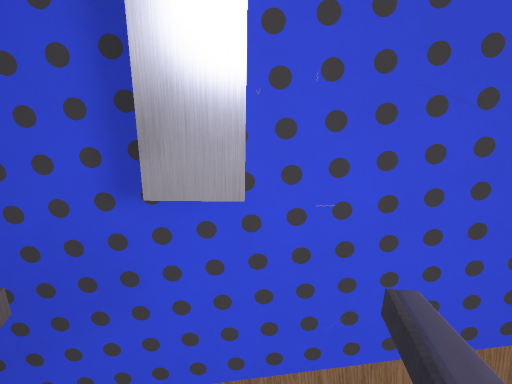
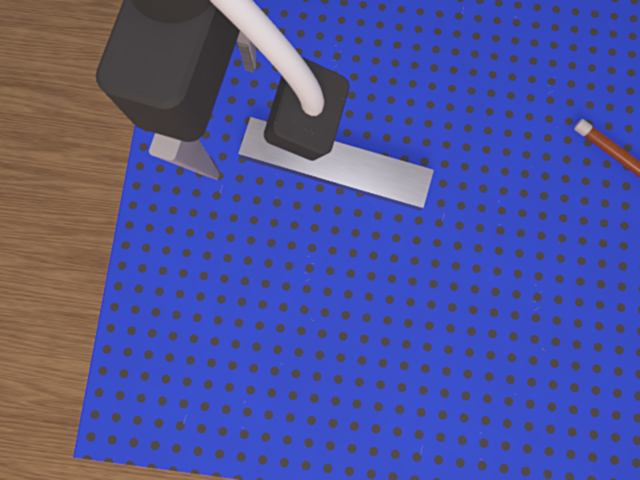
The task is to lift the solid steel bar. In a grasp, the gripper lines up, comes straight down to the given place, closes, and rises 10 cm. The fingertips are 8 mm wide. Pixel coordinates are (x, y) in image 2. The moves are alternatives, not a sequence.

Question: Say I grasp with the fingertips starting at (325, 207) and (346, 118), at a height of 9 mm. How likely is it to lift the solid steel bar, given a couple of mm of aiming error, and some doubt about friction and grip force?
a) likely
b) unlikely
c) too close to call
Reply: a

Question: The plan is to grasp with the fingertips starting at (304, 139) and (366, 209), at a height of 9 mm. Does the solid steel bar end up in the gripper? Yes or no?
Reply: No

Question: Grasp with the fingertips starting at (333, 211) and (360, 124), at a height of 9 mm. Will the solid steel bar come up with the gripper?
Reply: Yes.

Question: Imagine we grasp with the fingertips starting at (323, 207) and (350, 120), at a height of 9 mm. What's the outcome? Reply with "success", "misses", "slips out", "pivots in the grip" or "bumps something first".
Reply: success

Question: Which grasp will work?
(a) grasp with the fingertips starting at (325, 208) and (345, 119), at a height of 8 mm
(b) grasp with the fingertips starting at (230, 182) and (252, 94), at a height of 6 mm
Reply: (a)

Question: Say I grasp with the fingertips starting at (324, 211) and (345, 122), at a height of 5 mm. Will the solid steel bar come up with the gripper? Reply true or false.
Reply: true

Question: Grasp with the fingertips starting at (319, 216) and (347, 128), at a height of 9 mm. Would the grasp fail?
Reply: No
